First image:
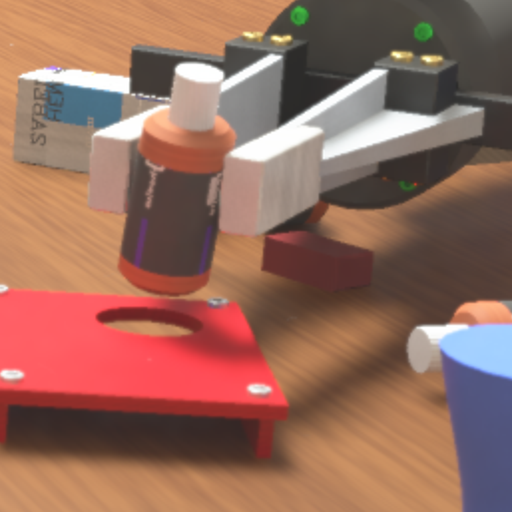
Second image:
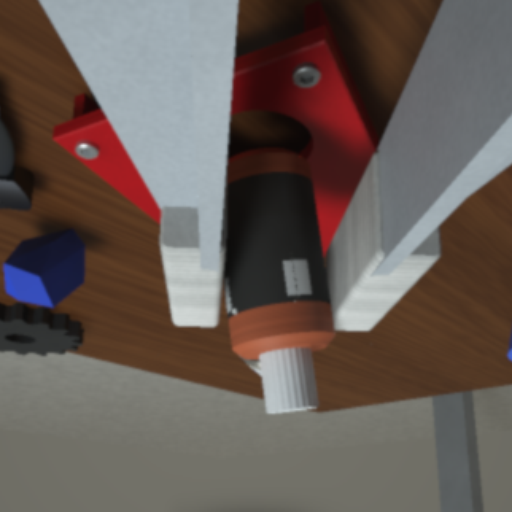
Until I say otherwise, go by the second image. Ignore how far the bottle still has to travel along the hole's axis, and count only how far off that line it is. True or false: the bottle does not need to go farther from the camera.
False
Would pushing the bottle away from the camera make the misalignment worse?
No
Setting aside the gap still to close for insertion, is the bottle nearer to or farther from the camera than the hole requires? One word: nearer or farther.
nearer
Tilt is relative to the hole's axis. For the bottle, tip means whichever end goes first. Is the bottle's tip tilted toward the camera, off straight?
Yes.
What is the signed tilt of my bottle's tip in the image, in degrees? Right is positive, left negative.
-8°
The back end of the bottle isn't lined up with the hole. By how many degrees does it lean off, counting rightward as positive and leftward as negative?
+8°
